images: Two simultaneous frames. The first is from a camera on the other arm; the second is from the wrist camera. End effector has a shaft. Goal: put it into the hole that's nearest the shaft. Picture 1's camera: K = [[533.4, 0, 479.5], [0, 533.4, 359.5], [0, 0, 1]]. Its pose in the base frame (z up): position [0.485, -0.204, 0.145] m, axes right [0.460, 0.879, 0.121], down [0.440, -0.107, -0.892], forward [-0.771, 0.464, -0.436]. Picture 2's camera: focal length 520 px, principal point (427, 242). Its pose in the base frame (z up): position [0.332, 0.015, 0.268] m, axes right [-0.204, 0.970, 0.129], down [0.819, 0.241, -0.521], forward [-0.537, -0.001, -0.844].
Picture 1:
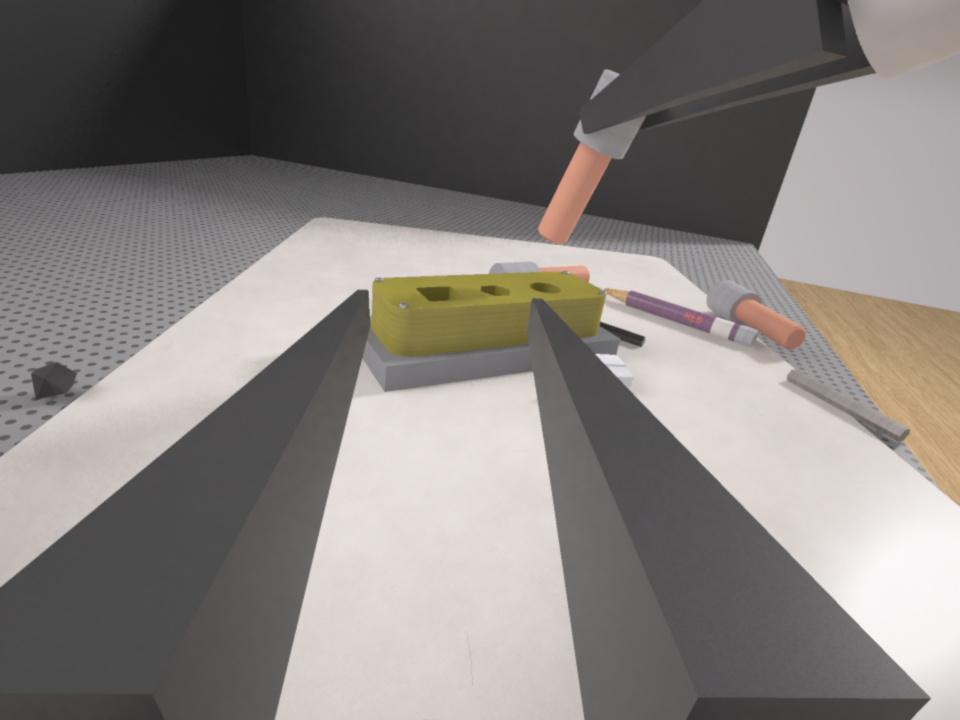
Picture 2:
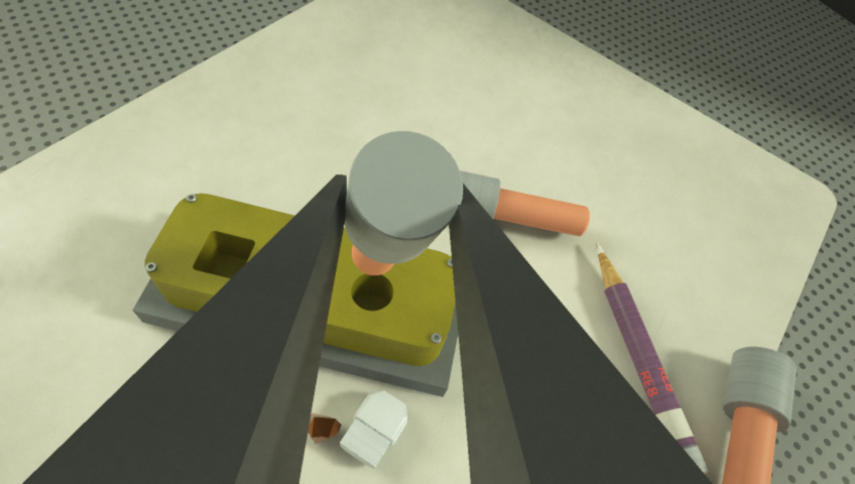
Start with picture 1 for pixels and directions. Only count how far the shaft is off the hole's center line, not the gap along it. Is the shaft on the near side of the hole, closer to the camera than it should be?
No

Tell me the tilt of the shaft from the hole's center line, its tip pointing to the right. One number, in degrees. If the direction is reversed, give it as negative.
-17

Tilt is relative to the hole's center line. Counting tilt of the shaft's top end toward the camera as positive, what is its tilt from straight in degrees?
9°

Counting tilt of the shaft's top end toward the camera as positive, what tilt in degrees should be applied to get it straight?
-9°

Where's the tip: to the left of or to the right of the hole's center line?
left
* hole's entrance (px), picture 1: (545, 287)
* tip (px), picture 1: (551, 236)
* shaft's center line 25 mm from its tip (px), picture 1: (570, 199)
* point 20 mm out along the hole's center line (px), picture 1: (550, 257)
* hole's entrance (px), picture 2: (372, 291)
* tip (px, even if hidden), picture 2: (374, 253)
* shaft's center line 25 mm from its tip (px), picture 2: (380, 240)
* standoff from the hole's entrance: 32 mm
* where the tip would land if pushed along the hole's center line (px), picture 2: (371, 287)
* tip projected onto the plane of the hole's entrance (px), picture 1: (542, 287)

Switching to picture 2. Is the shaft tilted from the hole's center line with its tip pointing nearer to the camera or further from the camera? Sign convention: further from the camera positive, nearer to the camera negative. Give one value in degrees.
18

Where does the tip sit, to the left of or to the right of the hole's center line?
left

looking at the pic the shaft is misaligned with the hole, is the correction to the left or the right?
to the right
